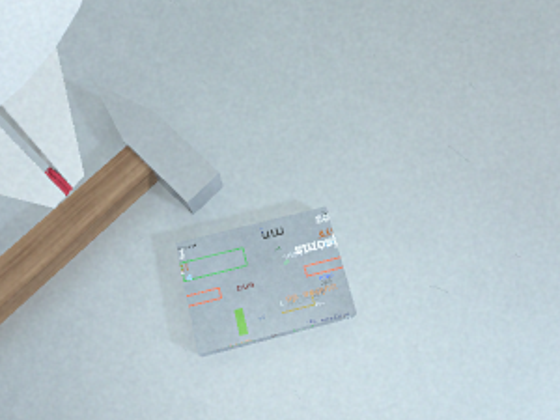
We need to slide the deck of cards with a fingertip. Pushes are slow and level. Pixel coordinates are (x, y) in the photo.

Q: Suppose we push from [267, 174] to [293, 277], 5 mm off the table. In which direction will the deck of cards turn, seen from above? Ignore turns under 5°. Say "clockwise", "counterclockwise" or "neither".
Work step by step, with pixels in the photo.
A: In the photo, it goes mostly down.
The center of mass is at [265, 280].
The push's line passes right of the center of mass.
Pushing down, right of the center of mass, turns it clockwise.
Answer: clockwise
